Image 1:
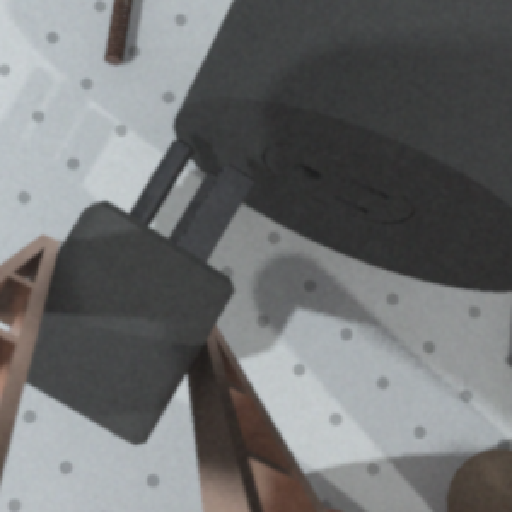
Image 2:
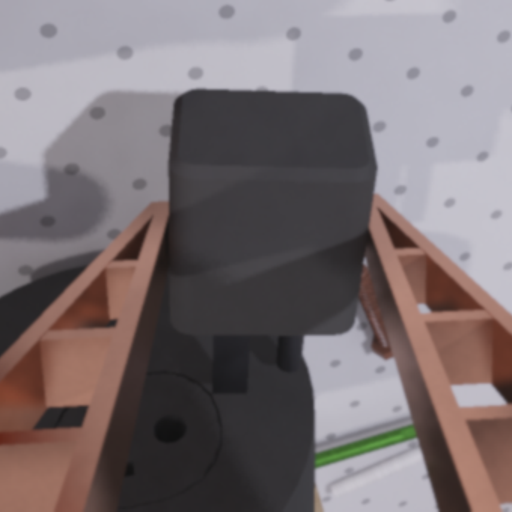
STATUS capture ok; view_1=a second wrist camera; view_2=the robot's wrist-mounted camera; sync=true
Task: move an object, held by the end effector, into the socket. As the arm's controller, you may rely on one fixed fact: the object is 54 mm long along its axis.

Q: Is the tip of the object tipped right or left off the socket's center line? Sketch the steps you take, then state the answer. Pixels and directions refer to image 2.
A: Tip at (257, 364)
50 mm back along its center line: (271, 148)
If it were straight, that would be at (245, 157)
The difference has a component of 28.0 px right
At about 6.45 px/mm, that's 28.0 / 6.45 = 4.3 mm
Its rear end leans asin(4.3 / 50) = 5° that way, so its tip points left
Answer: Left
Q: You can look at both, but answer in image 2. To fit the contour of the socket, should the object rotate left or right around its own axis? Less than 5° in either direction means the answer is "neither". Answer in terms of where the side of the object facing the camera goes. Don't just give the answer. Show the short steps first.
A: Across its tip, its midline runs from (213, 364) to (301, 364)
Matched to the socket, that would run from (213, 370) to (299, 358)
So it's rolled about 11° left
Answer: Right
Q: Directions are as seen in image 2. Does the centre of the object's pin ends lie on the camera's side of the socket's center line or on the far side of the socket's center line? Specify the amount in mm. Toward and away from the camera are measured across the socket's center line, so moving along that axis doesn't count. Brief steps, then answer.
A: Image 2: tip at (257, 364), socket at (137, 436)
Image 1: tip at (209, 161), socket at (335, 185)
Let g be the gap along the axis, d the offset away from image 2's camera, and s the offset to the right in image 2
s ≈ 23.0 mm
In image 2 it looks 7.2 mm out along the axis: 0.58 g + 0.81 d - 0.09 s = 7.2
In image 1 it looks 5.2 mm out along the axis: 0.95 g + 0.31 d - 0.06 s = 5.2
Solving: g = 4.2 mm, d = 8.5 mm
Answer: Far side, 8.5 mm
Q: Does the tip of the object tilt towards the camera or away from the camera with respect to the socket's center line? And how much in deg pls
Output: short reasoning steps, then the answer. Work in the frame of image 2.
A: If it were straight, the object would be seen about 38° from end-on
It's seen about 41° from end-on
Its rear end leans 41 - 38 = 3° away from the camera, so its tip points towards the camera
Answer: Towards, 3°
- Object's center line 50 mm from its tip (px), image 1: (76, 382)
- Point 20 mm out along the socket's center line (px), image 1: (292, 279)
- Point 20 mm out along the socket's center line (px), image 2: (123, 365)
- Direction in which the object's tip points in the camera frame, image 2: [-0.09, 0.80, 0.59]
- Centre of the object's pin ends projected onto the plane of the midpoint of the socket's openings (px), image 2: (258, 379)
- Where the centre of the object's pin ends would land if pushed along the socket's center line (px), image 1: (219, 141)
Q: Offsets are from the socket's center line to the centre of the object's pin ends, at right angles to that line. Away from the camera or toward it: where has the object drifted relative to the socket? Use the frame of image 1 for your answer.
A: Away from it
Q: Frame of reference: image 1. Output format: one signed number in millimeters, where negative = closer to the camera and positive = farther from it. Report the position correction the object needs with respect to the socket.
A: -5.1
